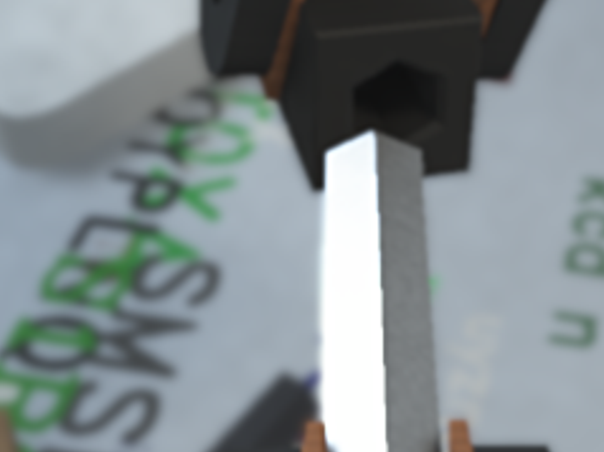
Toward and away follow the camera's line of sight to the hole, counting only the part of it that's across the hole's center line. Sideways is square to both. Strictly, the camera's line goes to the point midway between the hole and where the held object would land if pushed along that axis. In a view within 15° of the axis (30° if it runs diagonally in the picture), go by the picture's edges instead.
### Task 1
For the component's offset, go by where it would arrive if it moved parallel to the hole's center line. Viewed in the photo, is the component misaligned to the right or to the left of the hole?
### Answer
Left

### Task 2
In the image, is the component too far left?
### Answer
Yes

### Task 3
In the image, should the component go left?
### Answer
No

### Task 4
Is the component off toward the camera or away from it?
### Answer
toward

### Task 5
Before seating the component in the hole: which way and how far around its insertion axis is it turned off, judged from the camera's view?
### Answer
counterclockwise 4°

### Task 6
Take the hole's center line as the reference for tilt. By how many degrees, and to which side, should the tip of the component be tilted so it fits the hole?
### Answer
16° to the left

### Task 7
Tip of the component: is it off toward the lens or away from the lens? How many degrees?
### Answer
Toward the lens, 2°

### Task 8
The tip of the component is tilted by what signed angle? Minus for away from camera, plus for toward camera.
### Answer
+2°
